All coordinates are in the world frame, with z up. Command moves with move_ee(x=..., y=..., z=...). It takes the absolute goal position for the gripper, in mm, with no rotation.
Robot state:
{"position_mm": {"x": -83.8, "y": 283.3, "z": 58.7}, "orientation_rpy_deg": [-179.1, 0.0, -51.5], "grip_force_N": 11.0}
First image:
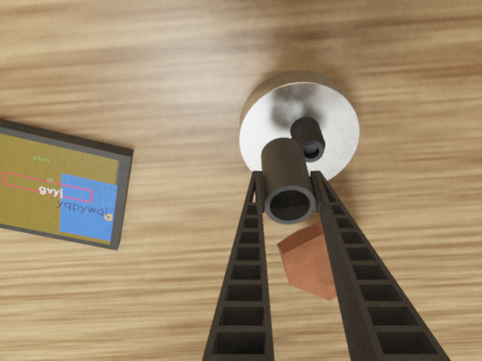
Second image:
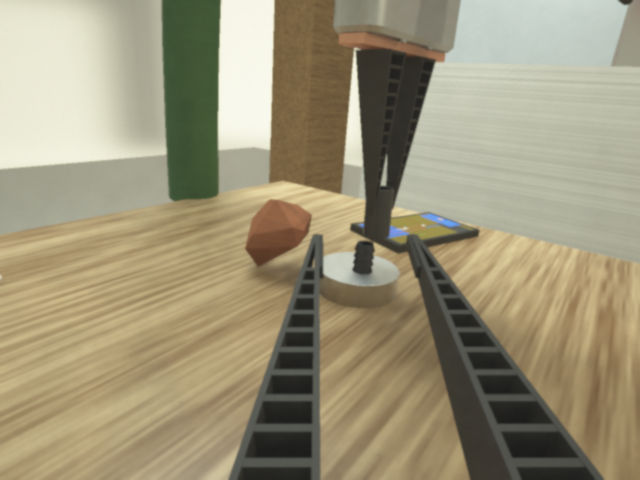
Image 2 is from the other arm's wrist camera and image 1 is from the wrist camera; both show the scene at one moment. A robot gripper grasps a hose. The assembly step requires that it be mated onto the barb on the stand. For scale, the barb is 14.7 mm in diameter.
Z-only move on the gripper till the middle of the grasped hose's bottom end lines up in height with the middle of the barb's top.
move_ee(x=-83.8, y=283.3, z=55.6)
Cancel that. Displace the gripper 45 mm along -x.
move_ee(x=-128.8, y=283.3, z=58.7)
